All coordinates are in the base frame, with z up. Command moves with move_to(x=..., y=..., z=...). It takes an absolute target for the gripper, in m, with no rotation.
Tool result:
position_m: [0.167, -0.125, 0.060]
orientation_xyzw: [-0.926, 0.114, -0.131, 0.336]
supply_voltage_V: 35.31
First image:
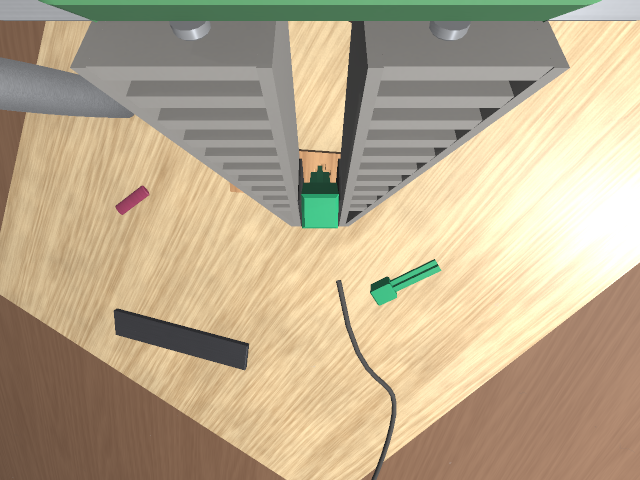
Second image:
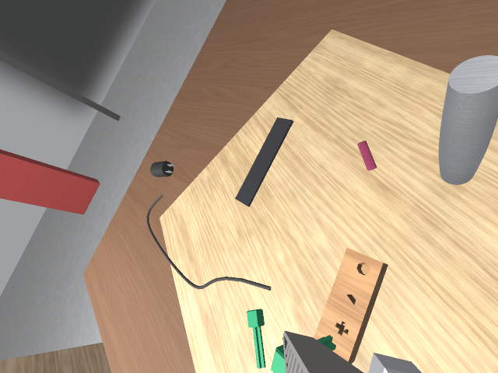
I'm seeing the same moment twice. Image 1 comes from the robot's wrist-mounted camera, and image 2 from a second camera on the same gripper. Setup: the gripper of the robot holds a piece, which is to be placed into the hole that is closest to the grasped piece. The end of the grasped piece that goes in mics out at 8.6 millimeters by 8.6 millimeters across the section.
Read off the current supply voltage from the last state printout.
35.31 V
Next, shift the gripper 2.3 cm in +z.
move_to(x=0.167, y=-0.125, z=0.083)
